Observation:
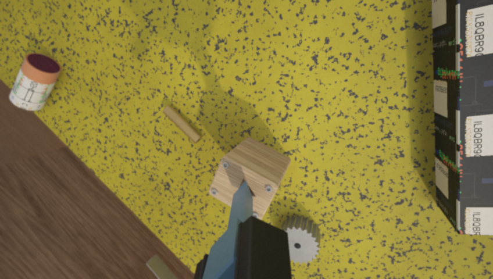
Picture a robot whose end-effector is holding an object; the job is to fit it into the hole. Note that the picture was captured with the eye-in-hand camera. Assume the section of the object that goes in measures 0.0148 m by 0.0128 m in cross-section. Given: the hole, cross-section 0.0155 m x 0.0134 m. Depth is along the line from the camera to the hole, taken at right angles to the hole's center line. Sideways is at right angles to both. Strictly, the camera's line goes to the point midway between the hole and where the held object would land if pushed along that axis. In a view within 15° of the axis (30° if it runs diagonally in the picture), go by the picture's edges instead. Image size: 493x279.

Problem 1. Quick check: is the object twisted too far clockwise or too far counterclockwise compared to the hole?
clockwise
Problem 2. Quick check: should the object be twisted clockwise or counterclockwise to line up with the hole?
counterclockwise
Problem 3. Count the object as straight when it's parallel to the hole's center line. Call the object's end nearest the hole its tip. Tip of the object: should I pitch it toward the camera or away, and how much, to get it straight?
Toward, 15°
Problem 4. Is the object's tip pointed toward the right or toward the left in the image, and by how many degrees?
Toward the left, 12°
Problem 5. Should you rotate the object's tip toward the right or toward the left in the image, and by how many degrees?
Toward the right, 12°
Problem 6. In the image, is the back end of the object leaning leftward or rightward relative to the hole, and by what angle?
Rightward, 12°
